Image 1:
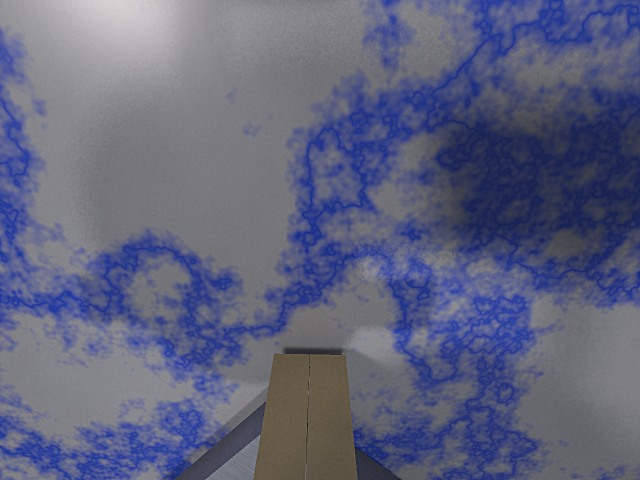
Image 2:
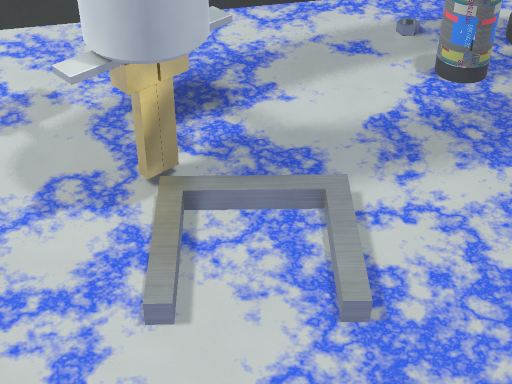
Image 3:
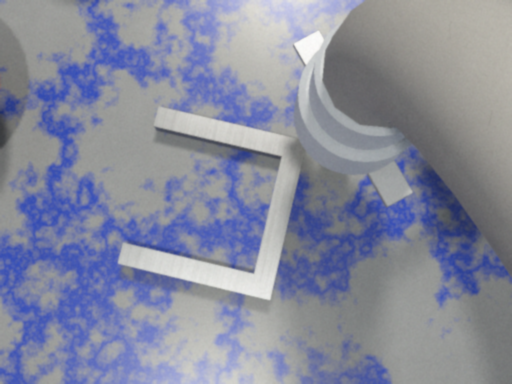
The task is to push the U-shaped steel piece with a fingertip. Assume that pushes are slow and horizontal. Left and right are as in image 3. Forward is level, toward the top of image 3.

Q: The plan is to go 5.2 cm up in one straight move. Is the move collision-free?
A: Yes
